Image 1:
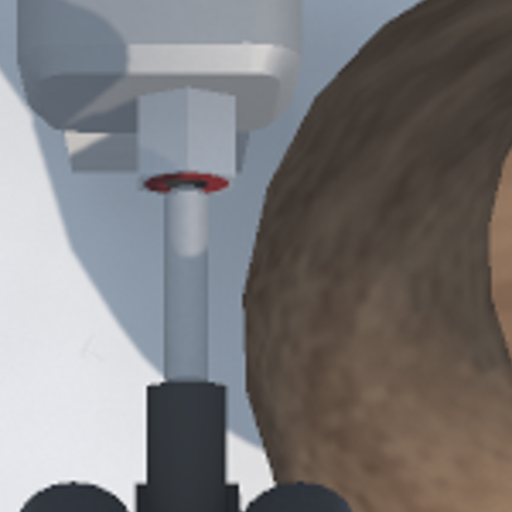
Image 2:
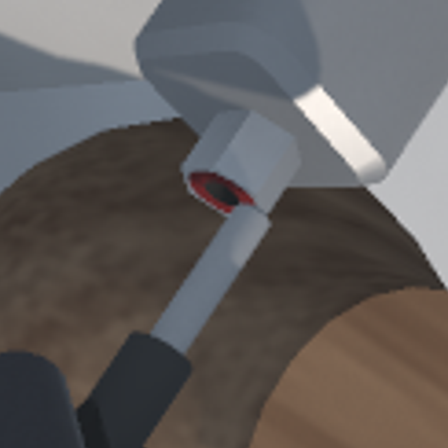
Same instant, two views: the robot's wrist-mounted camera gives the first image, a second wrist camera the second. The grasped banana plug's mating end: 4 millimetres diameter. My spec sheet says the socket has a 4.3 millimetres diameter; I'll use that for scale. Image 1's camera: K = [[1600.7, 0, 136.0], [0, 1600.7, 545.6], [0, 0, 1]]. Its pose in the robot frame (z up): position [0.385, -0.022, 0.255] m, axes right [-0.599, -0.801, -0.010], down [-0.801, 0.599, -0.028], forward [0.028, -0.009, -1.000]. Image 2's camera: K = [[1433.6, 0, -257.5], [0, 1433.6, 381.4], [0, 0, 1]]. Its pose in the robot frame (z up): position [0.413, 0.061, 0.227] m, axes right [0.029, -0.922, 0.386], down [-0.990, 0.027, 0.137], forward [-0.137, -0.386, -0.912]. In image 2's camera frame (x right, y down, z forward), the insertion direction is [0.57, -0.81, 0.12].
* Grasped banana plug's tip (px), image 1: (186, 190)
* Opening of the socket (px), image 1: (186, 183)
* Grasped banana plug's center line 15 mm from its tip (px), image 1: (186, 354)
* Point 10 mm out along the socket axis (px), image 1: (186, 288)
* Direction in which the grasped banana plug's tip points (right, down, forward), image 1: [0.00, -1.00, 0.03]
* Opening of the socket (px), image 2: (222, 193)
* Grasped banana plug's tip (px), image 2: (255, 212)
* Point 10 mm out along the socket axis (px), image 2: (172, 267)
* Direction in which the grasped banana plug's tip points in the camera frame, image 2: [0.57, -0.81, 0.12]
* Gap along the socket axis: 2.3 mm
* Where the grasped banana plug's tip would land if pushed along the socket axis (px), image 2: (267, 194)
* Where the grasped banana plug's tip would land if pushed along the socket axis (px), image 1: (186, 164)
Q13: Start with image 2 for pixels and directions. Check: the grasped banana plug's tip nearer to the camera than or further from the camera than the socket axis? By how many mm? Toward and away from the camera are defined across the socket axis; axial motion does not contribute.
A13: Nearer, 5.7 mm
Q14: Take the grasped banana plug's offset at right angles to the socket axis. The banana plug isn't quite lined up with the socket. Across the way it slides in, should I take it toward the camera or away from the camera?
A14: away
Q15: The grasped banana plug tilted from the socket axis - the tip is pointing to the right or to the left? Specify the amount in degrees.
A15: 0 degrees
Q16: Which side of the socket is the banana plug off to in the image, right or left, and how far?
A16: Right, 3.9 mm
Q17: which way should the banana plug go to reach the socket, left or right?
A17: left
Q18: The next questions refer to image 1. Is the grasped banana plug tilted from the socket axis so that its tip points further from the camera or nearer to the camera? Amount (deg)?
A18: 0 degrees
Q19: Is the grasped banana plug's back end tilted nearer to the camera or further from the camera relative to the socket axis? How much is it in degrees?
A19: 0 degrees
